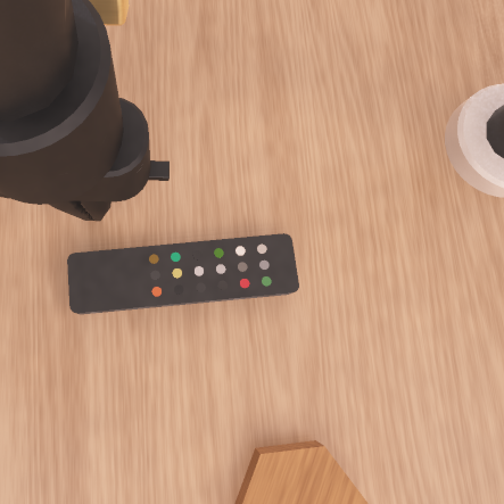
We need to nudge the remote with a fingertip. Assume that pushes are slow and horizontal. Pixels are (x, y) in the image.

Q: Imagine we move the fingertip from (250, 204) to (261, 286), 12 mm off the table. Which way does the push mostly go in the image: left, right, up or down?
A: down

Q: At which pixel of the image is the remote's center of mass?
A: (182, 274)

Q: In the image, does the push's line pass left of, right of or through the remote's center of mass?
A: Right of it

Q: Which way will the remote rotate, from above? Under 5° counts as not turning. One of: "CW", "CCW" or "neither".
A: CW
